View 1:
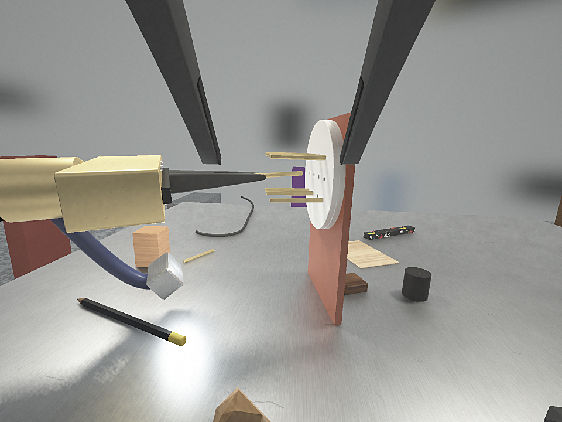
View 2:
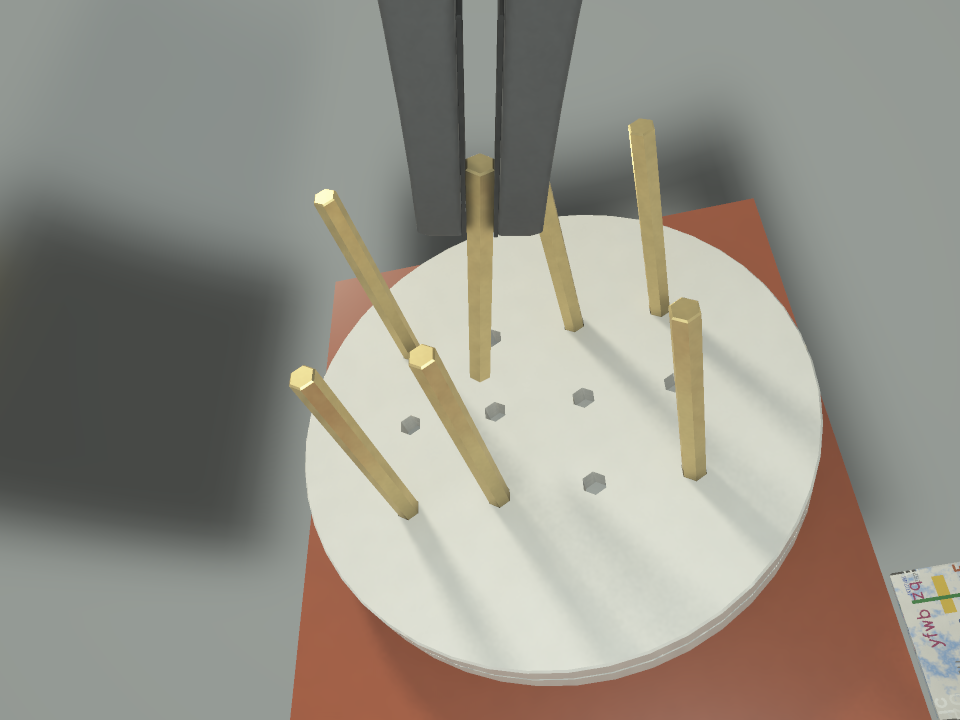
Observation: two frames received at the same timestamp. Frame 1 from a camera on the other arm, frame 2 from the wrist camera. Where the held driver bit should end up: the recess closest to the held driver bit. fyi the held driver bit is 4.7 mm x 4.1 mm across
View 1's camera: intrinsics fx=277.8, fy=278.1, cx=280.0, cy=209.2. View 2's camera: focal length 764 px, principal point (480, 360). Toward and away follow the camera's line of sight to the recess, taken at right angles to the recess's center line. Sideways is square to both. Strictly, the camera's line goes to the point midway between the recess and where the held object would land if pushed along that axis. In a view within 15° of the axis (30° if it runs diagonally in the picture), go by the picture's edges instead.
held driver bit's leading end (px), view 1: (302, 173)
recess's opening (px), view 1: (314, 174)
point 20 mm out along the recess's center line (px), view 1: (295, 174)
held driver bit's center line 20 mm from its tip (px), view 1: (284, 174)
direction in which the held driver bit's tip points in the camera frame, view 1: [0.93, -0.10, 0.36]
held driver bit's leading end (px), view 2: (480, 373)
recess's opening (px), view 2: (495, 411)
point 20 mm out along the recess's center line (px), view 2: (471, 360)
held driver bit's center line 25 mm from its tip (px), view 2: (480, 298)
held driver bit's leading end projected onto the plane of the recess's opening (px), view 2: (494, 405)
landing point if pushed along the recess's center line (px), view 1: (314, 173)
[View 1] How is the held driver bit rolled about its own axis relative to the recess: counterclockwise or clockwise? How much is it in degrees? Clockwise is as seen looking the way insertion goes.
2.0° clockwise
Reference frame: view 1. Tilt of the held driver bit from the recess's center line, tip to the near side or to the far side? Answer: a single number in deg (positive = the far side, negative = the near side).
14.0
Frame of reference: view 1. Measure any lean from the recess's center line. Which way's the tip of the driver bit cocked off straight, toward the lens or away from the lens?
Away
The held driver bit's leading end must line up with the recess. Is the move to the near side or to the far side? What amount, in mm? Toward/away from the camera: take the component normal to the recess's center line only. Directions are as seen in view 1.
0.2 mm to the far side
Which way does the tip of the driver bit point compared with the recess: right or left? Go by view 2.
Left
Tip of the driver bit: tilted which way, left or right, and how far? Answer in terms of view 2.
12.8° to the left
